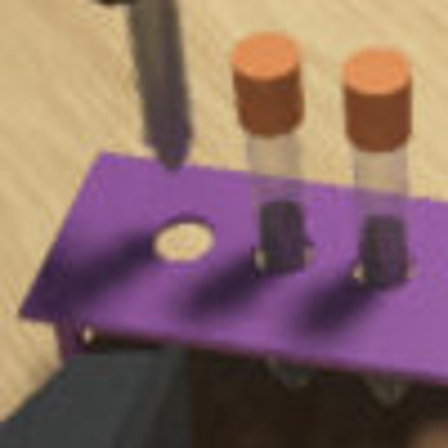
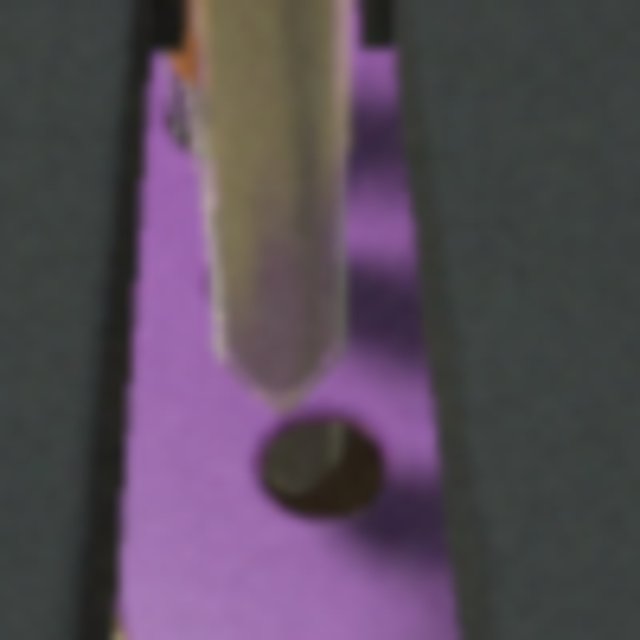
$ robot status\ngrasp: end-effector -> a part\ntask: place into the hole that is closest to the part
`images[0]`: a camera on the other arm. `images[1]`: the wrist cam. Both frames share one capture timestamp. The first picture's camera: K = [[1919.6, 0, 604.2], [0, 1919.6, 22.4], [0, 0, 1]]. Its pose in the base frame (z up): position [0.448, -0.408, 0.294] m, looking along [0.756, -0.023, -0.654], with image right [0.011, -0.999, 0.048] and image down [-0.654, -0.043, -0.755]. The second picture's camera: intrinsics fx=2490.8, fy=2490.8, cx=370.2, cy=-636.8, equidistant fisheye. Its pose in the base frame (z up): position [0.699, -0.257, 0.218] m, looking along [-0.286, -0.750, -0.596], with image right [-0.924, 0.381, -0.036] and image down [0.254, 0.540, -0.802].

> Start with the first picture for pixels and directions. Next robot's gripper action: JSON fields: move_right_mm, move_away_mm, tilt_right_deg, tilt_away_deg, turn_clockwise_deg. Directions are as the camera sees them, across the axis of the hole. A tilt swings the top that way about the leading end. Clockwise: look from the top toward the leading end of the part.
{"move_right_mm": 0.0, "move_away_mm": -2.9, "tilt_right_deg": 0, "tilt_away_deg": 4, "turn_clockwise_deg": 0}
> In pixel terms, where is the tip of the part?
(174, 170)
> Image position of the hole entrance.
(183, 236)
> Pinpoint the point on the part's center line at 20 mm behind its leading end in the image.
(163, 88)
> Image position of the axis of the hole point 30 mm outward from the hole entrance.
(165, 109)
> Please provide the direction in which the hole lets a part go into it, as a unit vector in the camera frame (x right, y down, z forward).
[-0.05, 0.75, 0.65]
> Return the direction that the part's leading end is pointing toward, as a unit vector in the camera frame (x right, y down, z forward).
[-0.07, 0.71, 0.70]
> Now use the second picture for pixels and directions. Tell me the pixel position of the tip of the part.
(281, 399)
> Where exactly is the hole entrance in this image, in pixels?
(322, 462)
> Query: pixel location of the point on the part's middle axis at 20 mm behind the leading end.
(277, 239)
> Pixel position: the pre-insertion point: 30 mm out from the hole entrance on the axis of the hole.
(299, 254)
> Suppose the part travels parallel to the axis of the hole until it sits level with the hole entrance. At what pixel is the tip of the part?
(292, 483)
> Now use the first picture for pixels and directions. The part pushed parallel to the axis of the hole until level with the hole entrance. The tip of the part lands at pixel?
(181, 224)
